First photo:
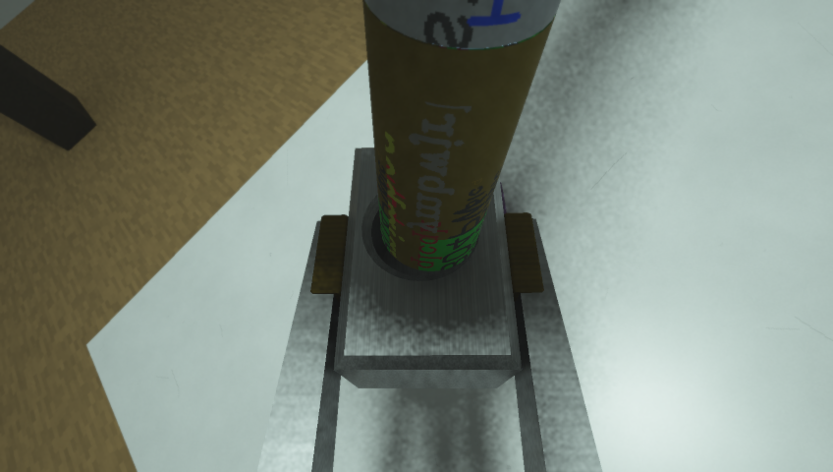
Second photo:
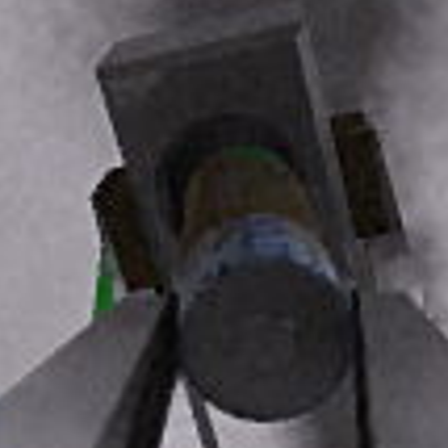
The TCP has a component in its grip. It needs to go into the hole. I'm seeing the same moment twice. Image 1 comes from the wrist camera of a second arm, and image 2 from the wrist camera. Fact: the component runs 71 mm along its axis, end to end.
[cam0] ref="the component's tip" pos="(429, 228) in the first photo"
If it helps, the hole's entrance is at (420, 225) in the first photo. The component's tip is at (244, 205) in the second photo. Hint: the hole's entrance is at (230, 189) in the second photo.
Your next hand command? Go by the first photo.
Tilt the component's rear end 4° to the left and 2° toward the viewer, pivoting on its leading end. Shift the component 2.0 mm to the left and 2.4 mm away from the viewer. Then guide it straight in.

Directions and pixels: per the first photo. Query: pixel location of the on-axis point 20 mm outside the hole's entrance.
(418, 172)

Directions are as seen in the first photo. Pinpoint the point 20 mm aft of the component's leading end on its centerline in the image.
(437, 168)

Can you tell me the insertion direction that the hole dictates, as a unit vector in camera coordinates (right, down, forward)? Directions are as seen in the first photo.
[0.03, 0.46, 0.89]

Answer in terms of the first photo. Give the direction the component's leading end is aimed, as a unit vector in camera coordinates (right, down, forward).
[-0.04, 0.50, 0.86]

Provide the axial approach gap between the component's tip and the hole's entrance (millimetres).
3.2

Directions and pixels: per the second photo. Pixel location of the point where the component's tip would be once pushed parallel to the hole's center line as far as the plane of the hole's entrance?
(245, 200)

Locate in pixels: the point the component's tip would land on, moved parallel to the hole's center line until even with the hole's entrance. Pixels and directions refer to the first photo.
(429, 235)

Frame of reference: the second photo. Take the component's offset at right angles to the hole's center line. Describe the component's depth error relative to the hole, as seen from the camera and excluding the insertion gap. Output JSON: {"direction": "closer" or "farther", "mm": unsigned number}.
{"direction": "farther", "mm": 1.7}

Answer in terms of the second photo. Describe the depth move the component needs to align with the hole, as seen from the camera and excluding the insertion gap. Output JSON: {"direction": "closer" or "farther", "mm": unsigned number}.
{"direction": "closer", "mm": 1.7}

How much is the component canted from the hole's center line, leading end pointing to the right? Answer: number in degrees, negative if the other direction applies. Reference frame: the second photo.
-3
